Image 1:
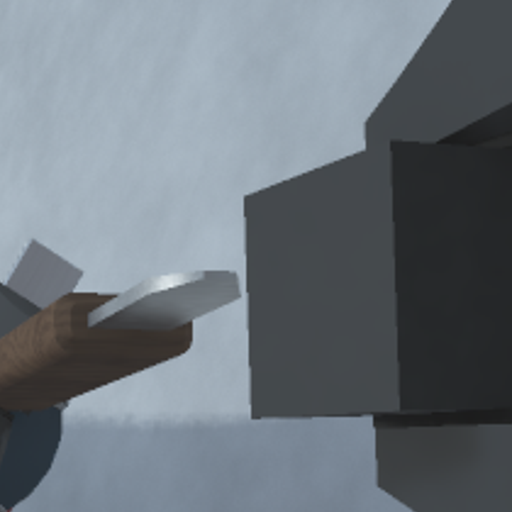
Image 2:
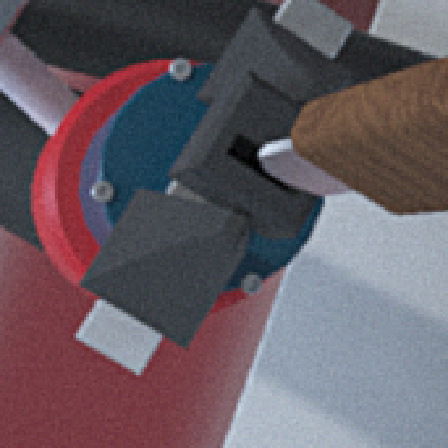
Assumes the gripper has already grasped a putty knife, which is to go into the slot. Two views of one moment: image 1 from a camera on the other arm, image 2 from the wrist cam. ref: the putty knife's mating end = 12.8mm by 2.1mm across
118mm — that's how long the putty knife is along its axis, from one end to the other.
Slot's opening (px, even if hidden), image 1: (340, 286)
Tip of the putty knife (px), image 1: (220, 274)
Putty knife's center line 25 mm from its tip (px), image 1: (149, 311)
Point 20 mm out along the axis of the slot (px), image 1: (245, 307)
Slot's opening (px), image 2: (266, 165)
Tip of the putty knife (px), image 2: (277, 174)
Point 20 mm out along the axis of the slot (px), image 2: (291, 157)
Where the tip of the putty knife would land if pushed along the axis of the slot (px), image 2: (249, 181)
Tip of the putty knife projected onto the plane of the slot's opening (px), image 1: (330, 244)

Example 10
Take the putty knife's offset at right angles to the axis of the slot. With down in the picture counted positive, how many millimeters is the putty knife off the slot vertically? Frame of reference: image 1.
-4.5 mm

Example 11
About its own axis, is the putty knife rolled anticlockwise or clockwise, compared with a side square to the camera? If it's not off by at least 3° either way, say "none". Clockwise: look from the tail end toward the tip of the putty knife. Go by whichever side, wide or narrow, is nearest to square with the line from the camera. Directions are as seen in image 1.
Anticlockwise

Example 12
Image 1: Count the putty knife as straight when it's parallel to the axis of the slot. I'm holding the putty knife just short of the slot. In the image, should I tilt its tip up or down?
Down

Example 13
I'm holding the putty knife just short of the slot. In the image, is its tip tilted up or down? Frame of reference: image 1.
Up

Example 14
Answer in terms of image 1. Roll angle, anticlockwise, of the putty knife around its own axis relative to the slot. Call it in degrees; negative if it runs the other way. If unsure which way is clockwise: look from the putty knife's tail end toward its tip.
2

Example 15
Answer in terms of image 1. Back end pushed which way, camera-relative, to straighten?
Toward the camera.

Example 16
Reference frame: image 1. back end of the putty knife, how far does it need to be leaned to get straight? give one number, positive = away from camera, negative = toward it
-4°

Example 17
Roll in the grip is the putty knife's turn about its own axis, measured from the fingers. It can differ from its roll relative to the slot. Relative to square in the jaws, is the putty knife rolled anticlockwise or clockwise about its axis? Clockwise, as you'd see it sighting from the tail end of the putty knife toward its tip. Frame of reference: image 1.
Clockwise
